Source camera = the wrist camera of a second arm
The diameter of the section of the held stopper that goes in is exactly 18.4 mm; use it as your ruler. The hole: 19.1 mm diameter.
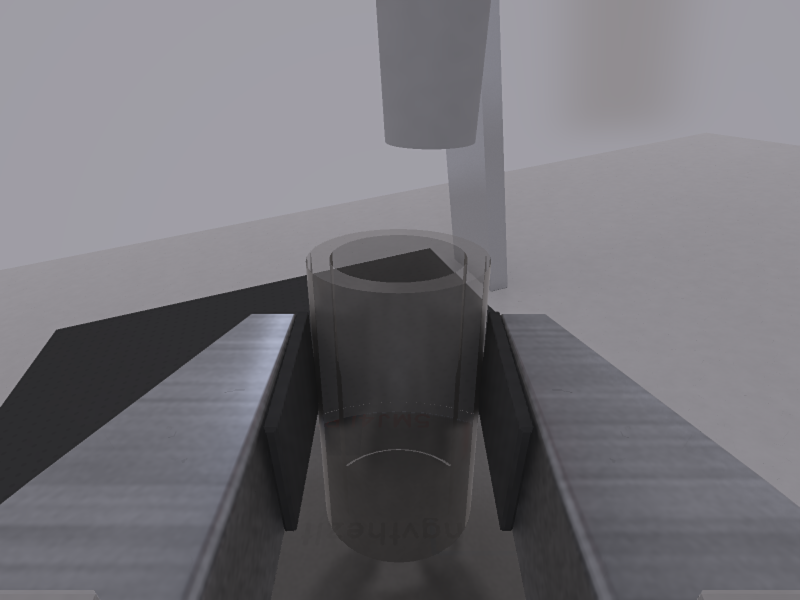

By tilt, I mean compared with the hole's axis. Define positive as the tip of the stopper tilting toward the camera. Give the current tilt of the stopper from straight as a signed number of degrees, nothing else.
-2

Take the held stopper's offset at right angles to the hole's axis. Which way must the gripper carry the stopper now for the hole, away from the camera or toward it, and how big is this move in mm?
Toward the camera, 28.3 mm.

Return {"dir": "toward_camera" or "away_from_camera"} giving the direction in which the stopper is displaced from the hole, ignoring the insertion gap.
{"dir": "away_from_camera"}

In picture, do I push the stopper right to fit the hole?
No

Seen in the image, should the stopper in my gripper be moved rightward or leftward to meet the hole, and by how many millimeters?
Leftward, 4.7 mm

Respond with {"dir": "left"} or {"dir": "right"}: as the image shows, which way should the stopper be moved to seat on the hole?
{"dir": "left"}
